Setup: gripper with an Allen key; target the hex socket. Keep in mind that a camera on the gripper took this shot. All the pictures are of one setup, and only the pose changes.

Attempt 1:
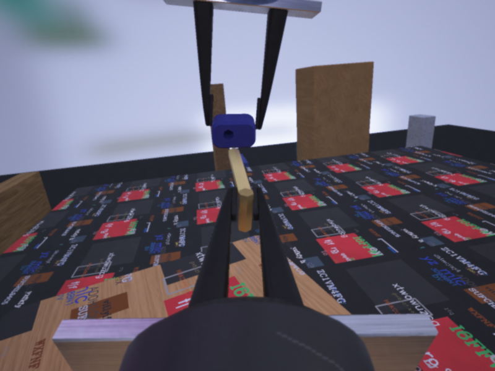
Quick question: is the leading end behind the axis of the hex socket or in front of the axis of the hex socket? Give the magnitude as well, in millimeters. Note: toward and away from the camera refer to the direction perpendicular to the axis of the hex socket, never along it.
1.4 mm behind
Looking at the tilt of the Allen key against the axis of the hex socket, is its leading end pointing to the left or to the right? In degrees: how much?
6 degrees left
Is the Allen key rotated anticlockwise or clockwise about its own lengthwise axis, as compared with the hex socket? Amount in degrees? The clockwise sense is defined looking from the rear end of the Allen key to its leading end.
3 degrees clockwise
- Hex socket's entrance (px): (228, 134)
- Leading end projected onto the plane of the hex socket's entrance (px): (233, 136)

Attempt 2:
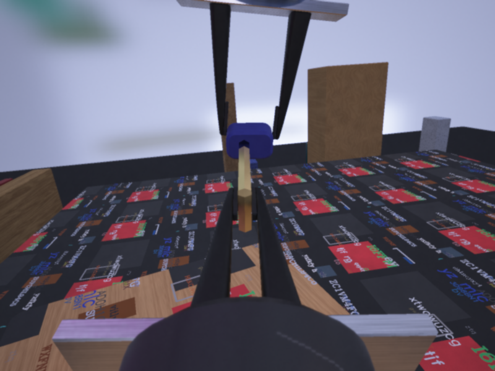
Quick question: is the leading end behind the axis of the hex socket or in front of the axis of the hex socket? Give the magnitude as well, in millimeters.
0.0 mm
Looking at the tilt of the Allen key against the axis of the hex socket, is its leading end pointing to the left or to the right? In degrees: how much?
0 degrees
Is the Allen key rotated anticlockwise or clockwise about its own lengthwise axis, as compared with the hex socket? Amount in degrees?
0 degrees
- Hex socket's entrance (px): (244, 145)
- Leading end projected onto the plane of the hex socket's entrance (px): (244, 145)

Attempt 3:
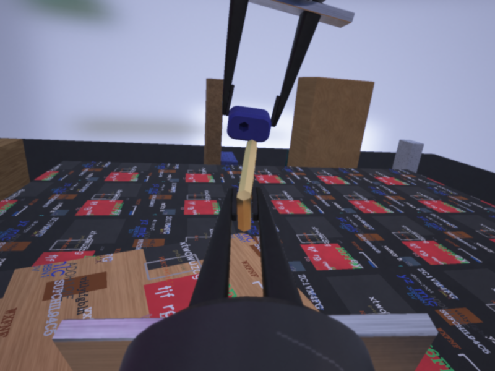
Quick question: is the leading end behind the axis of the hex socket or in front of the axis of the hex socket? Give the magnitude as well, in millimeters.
0.4 mm in front
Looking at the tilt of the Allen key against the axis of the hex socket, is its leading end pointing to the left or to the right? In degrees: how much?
6 degrees right
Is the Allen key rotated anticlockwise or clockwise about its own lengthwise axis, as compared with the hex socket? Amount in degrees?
9 degrees anticlockwise
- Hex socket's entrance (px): (244, 126)
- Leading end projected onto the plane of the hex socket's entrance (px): (250, 126)
